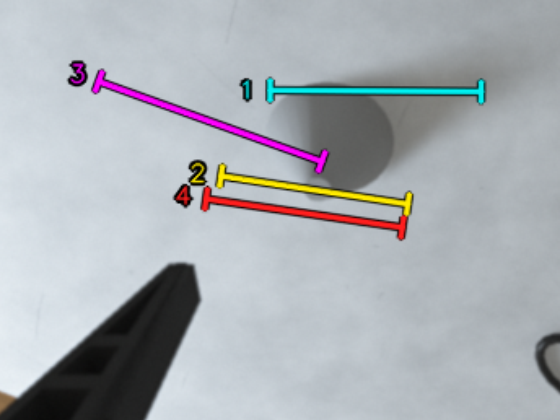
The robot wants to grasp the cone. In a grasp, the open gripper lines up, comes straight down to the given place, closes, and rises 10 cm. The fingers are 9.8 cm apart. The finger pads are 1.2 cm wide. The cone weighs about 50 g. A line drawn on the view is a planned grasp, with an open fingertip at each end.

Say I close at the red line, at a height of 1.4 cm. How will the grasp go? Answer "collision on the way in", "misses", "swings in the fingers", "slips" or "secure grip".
misses
